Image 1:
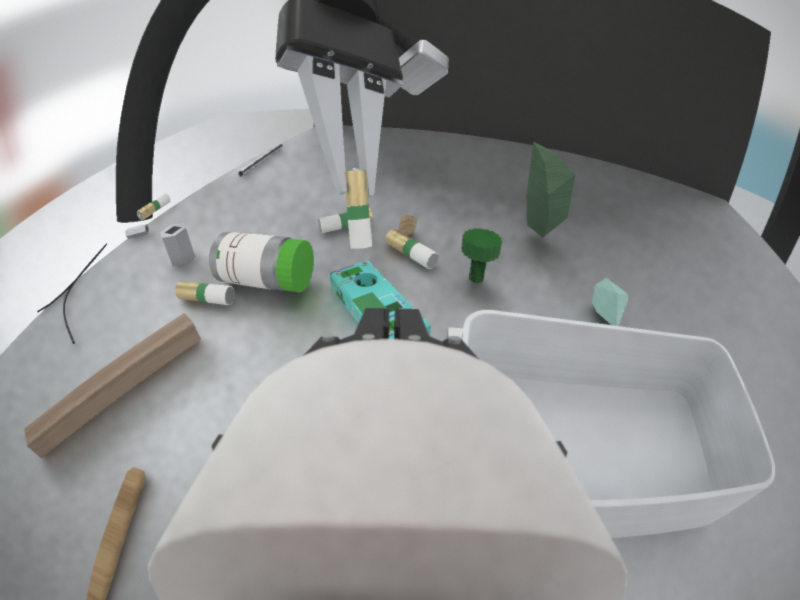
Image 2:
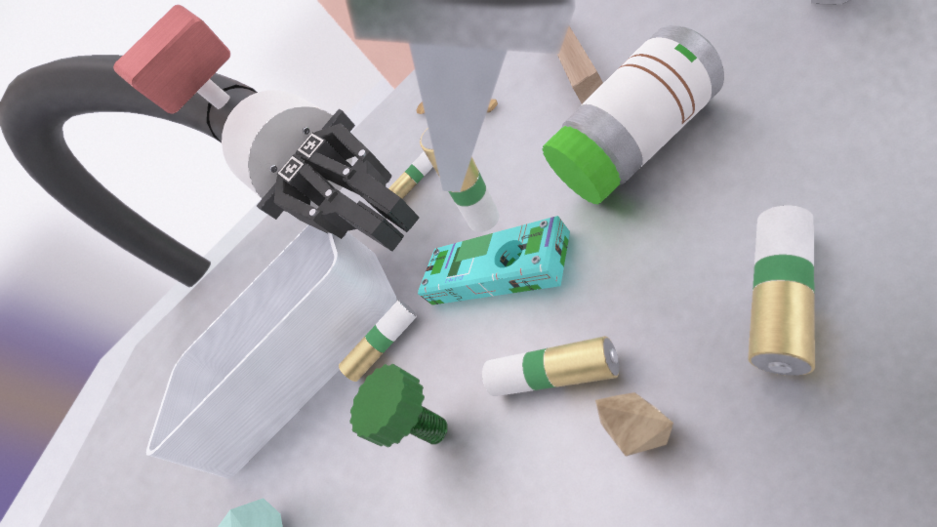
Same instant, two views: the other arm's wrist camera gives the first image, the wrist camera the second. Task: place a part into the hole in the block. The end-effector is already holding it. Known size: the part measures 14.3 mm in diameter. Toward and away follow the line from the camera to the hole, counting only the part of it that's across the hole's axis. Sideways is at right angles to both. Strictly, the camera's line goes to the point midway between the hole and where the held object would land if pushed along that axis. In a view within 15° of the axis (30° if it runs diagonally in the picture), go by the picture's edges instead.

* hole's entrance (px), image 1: [365, 279]
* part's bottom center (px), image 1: [361, 246]
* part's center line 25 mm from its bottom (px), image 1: [358, 209]
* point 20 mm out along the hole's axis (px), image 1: [364, 255]
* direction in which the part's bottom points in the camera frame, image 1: [0.07, 0.94, 0.34]
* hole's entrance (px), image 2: [508, 253]
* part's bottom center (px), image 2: [483, 219]
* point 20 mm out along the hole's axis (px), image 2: [484, 227]
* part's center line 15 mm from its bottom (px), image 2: [472, 198]
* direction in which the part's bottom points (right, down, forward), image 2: [0.34, 0.49, 0.80]
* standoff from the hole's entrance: 0.0249 m
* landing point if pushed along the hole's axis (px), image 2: [514, 252]
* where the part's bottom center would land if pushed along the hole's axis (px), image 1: [363, 277]
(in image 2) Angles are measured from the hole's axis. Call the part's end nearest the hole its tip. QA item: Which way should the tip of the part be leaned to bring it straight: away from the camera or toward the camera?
The tip should be leaned 19° toward the camera.
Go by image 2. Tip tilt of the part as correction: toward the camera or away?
As correction, the tip should be tilted 19° toward the camera.
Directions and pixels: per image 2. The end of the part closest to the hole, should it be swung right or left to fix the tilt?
It should be swung right.
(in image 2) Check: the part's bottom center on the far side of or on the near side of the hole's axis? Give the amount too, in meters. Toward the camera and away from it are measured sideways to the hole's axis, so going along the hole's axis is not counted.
near side, 0.0023 m
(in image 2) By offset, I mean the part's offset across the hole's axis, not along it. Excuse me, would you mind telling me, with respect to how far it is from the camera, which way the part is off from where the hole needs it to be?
Too near the camera
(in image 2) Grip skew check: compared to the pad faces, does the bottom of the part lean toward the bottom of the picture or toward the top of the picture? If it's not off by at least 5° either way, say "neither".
down
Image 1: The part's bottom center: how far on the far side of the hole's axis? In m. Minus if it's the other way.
0.0030
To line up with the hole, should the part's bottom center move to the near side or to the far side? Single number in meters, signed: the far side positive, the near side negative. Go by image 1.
-0.0030
